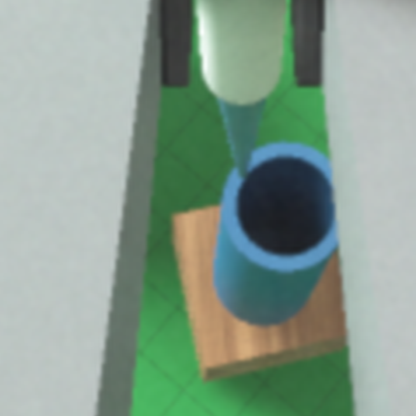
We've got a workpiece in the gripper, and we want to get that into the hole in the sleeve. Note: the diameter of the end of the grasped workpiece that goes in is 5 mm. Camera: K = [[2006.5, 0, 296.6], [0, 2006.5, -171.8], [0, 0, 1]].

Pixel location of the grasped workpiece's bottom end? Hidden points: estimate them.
[242, 173]
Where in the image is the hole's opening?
[286, 205]
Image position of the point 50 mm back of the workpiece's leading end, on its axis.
[242, 78]
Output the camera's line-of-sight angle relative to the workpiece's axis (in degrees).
9°
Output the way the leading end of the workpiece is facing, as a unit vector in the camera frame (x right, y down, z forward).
[-0.03, 0.32, 0.95]
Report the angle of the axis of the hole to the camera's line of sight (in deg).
10°
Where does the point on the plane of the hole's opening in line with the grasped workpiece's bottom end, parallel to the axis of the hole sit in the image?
[240, 188]
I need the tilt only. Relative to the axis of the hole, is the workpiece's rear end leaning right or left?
left
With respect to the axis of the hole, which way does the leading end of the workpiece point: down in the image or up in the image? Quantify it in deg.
up, 1°
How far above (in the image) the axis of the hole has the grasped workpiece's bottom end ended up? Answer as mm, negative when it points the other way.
+2
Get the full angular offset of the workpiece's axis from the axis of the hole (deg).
2°
